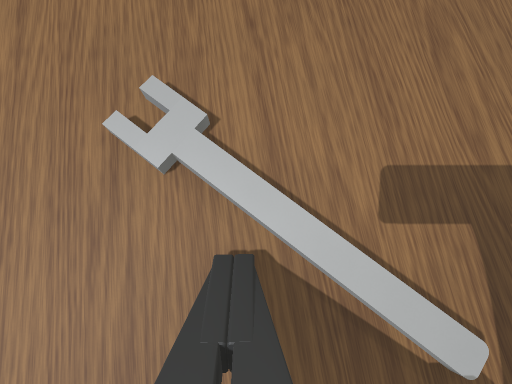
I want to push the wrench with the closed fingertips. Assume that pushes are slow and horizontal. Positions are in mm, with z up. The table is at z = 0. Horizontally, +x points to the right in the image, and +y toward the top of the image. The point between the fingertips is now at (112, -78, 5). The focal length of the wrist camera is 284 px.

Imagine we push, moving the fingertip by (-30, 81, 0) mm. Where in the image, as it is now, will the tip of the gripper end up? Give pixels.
(179, 105)

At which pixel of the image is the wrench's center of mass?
(267, 206)

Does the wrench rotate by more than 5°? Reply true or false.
true

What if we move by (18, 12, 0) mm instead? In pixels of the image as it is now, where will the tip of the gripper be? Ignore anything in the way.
(275, 240)

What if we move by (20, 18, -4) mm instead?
(278, 227)
